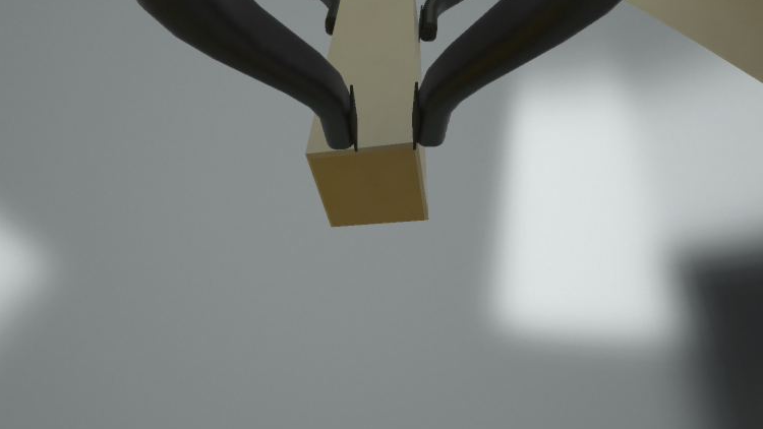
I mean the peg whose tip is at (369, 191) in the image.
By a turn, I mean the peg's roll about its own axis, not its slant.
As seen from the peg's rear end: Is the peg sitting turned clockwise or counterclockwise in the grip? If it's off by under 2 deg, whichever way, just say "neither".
clockwise
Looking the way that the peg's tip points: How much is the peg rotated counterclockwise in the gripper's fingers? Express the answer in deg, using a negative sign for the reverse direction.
-13
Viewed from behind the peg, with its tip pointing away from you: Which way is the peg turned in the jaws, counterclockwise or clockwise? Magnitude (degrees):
13 deg clockwise
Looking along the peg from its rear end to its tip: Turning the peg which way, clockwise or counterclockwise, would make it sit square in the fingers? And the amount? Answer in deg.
13 deg counterclockwise
